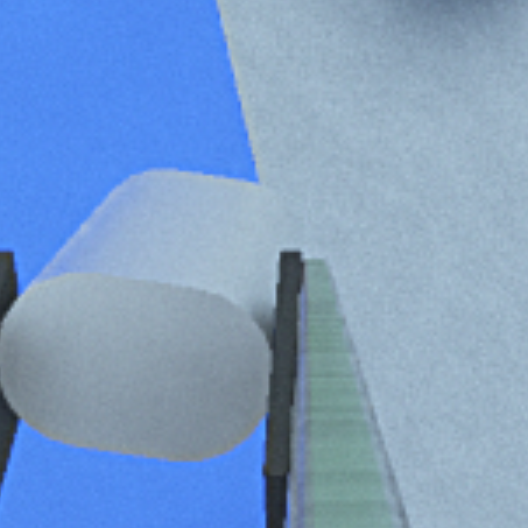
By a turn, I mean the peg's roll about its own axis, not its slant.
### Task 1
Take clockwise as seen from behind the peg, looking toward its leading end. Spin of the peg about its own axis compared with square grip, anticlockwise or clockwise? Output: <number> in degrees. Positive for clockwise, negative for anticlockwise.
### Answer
8.6
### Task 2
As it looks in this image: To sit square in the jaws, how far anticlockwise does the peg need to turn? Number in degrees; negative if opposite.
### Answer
8.6
